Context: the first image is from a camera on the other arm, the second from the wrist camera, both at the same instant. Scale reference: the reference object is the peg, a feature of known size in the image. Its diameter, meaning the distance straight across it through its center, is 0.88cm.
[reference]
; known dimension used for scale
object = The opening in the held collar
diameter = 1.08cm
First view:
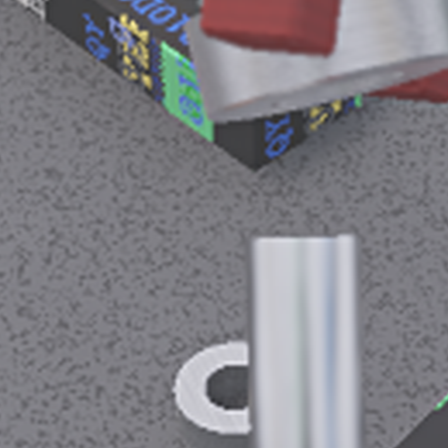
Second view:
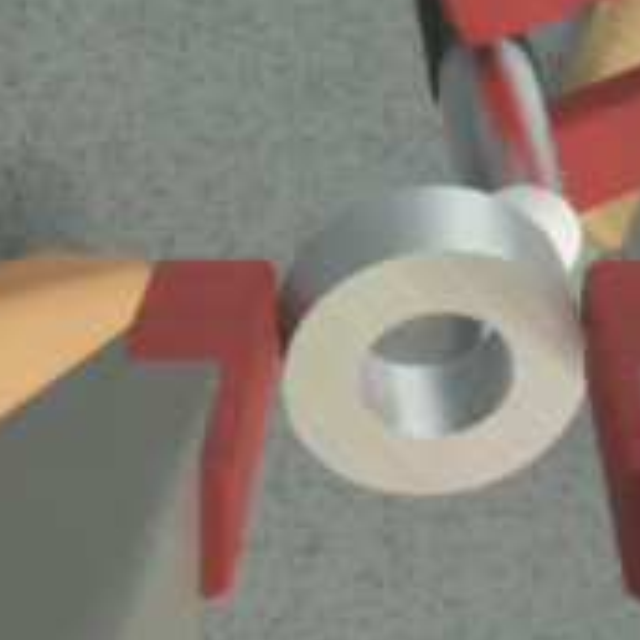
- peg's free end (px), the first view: (302, 237)
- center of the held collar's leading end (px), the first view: (336, 90)
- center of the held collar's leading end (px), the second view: (423, 306)
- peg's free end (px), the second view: (522, 239)
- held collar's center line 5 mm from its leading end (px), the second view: (431, 350)
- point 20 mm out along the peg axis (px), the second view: (551, 359)
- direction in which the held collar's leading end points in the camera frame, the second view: [-0.10, -0.46, 0.88]
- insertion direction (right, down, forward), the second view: [-0.04, -0.27, 0.96]
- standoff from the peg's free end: 11.6 mm
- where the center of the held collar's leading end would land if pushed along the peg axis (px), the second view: (414, 240)
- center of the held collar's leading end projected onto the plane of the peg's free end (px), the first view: (340, 237)
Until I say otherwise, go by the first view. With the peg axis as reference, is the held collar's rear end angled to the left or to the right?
left
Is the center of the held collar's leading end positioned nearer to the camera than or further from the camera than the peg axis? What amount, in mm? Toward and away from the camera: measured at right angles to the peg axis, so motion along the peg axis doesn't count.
further, 7.7 mm
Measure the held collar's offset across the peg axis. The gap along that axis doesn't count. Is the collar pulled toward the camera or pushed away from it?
pushed
